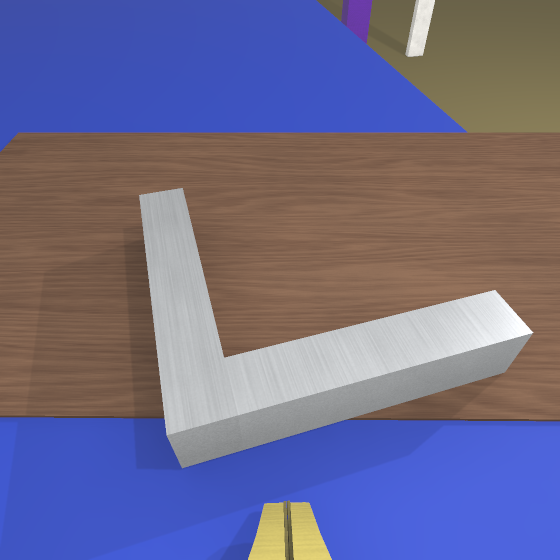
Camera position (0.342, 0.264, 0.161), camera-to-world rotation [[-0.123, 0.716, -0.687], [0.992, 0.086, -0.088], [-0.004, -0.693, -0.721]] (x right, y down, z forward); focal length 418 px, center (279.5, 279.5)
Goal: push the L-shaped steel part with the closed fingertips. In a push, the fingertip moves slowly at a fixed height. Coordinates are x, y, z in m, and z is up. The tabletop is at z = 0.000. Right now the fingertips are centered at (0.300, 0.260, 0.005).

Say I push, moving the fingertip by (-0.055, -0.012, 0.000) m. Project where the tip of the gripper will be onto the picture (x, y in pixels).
(274, 367)

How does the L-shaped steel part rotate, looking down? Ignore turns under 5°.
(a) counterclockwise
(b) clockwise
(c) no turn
c

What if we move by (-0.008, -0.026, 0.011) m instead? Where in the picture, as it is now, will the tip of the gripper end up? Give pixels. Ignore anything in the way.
(212, 463)

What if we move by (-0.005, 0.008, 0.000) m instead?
(311, 499)

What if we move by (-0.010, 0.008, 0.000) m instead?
(312, 484)
